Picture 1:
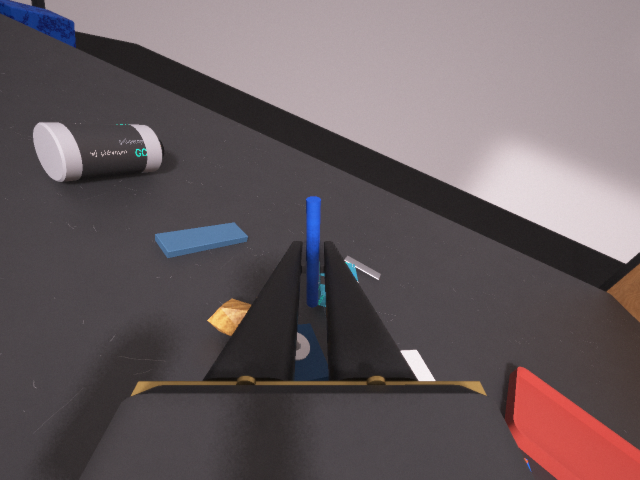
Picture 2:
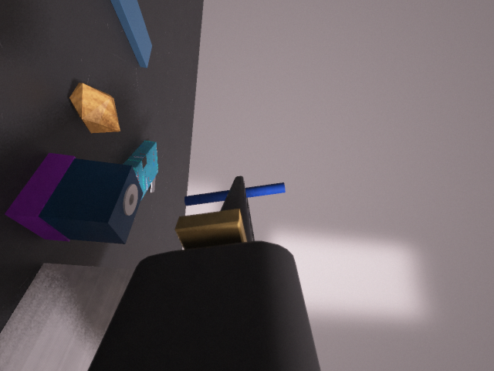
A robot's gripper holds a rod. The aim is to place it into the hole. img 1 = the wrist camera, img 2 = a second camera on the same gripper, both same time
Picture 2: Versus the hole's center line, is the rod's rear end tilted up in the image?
Yes
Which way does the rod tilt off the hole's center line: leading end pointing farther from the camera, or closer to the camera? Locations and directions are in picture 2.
Farther
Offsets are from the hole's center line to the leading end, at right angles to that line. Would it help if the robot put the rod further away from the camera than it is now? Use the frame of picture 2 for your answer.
No
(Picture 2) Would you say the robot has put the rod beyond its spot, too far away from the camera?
Yes
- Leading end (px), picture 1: [312, 303]
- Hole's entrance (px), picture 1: [294, 344]
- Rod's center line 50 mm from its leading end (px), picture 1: [313, 233]
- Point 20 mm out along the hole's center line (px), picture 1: [304, 325]
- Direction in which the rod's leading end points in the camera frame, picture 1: [-0.02, 0.83, 0.55]
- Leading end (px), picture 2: [186, 201]
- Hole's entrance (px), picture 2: [131, 199]
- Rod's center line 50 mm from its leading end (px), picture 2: [256, 191]
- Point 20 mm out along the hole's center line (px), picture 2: [162, 203]
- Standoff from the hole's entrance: 35 mm
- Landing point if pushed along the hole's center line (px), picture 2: [134, 195]
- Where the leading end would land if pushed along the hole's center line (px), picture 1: [295, 338]
